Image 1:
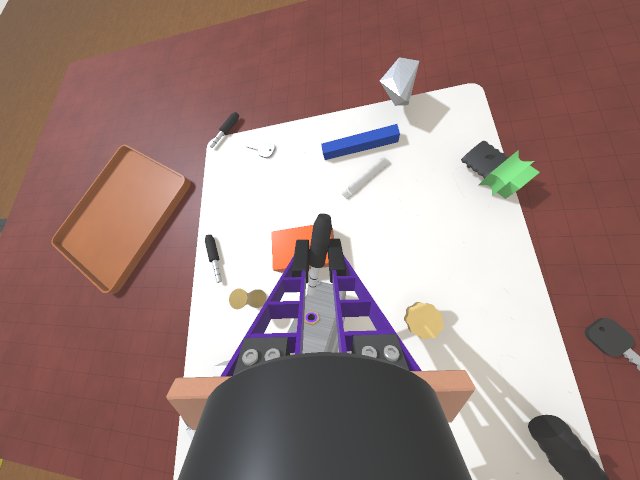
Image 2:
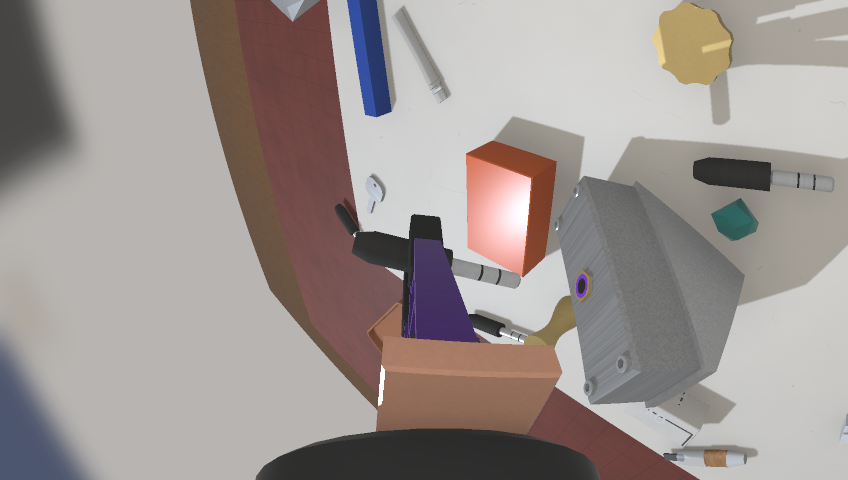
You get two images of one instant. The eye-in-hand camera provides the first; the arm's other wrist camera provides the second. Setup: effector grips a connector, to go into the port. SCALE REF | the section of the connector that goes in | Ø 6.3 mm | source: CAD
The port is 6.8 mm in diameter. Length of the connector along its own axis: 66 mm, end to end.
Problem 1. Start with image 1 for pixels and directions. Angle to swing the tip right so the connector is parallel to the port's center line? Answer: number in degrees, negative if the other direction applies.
+7.5
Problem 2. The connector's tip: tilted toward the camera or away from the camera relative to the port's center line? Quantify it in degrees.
0.0°
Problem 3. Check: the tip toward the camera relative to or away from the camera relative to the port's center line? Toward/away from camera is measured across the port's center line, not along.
toward
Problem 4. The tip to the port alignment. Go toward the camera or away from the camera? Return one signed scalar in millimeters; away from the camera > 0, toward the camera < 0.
+1.4
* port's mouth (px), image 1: (311, 317)
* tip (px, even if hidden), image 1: (311, 293)
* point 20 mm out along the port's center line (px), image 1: (311, 300)
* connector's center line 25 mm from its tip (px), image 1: (315, 268)
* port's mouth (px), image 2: (581, 285)
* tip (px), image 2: (518, 281)
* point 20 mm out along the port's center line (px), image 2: (539, 281)
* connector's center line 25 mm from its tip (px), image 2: (460, 268)
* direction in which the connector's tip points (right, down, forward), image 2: [0.96, 0.24, 0.16]
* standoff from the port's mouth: 29.9 mm
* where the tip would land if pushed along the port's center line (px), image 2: (582, 288)
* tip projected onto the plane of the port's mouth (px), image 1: (311, 318)
